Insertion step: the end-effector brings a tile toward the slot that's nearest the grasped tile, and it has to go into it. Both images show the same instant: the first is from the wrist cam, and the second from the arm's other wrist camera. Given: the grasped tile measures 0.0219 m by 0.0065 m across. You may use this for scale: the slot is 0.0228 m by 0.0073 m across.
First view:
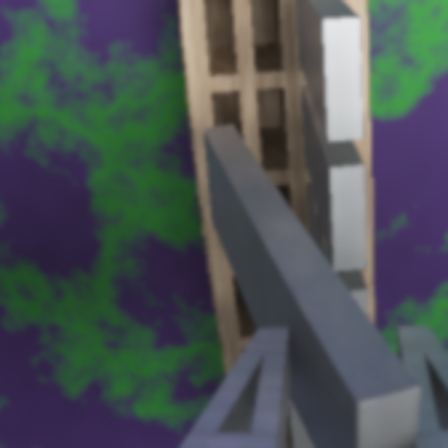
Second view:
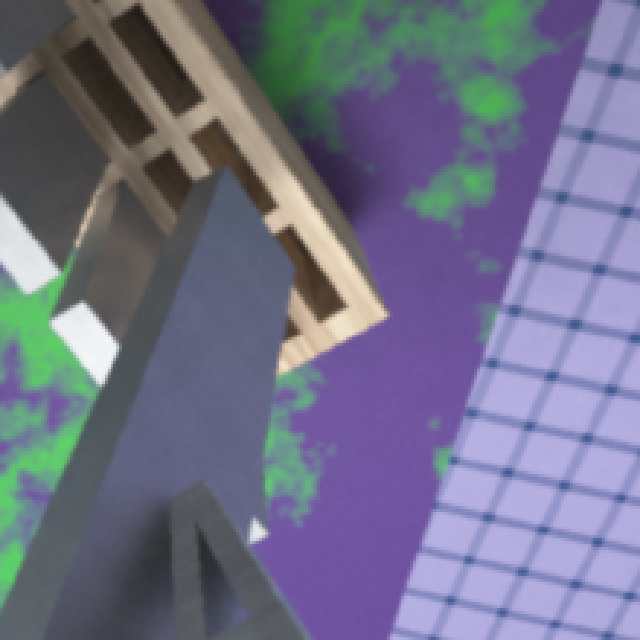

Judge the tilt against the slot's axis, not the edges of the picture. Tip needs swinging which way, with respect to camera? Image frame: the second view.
Away from the camera.

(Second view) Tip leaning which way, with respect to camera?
Toward the camera.

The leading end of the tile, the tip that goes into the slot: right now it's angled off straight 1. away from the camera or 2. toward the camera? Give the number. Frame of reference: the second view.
2

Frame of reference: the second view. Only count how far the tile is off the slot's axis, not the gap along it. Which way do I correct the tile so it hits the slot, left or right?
left

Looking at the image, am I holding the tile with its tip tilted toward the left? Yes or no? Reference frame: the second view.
No
